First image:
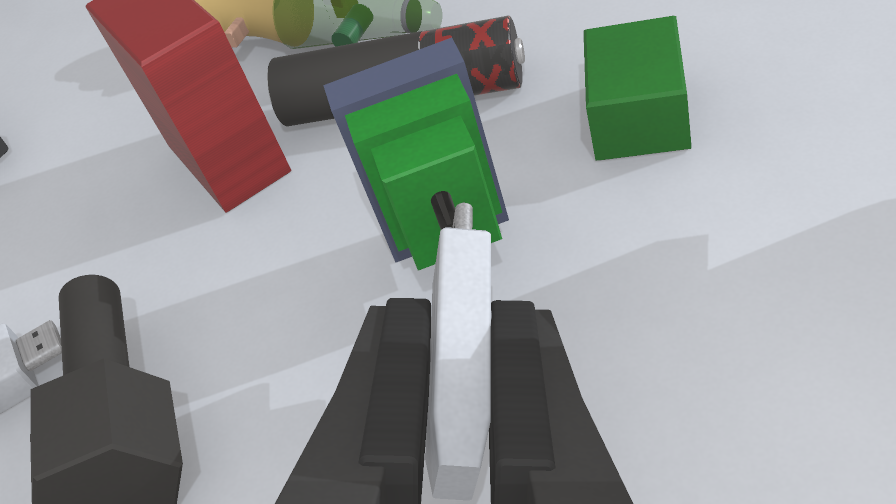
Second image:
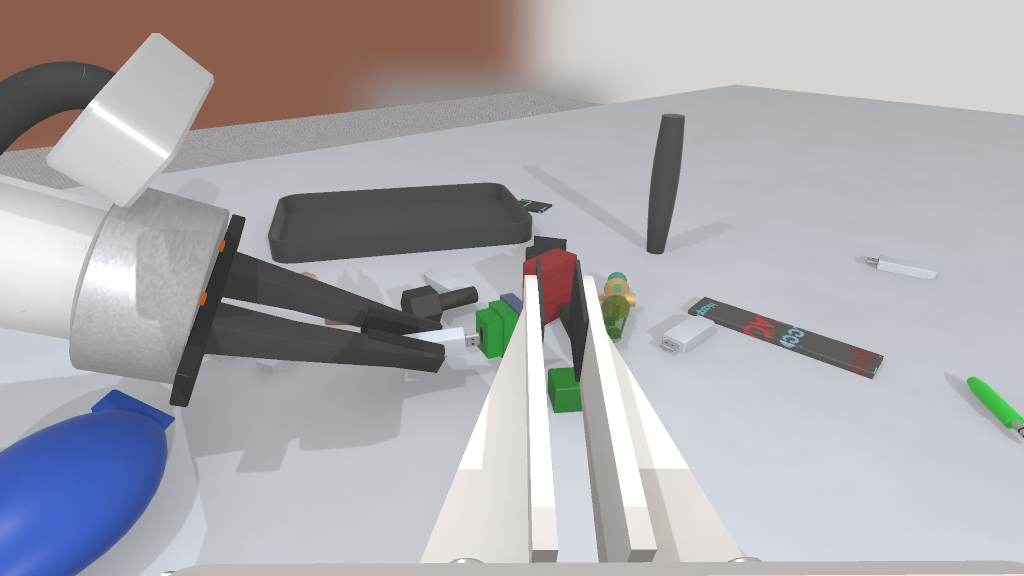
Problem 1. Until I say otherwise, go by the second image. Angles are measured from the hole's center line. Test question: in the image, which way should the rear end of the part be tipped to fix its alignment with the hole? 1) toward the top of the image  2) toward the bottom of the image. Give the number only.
2
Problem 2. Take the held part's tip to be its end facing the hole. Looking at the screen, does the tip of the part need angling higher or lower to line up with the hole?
Higher
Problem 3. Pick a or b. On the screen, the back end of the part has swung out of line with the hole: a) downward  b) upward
b
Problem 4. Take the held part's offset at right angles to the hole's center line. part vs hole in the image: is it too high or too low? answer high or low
low
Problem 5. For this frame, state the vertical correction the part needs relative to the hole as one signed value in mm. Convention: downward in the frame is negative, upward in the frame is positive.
+1 mm
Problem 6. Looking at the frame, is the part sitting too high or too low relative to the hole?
Too low
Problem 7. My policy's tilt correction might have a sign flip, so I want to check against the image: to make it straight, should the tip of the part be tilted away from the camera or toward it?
The tip should be tilted away from the camera.
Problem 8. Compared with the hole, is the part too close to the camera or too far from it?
Too close
